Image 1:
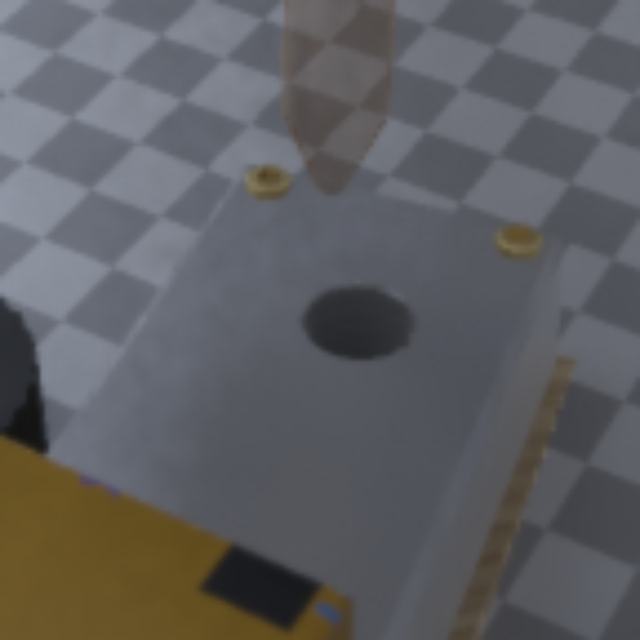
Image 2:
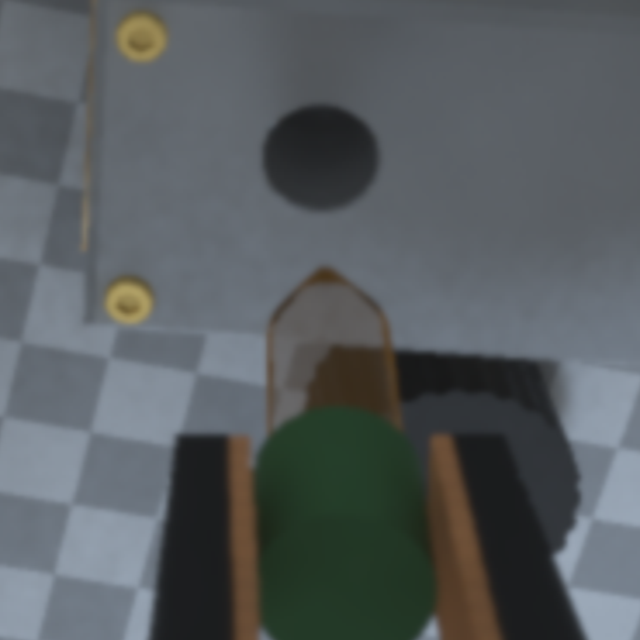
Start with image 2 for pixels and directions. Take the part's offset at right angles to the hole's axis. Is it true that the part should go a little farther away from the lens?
No

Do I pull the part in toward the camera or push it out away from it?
Pull it in toward the camera, 4 mm.

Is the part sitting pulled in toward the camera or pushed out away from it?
Pushed out away from the camera, 4 mm.
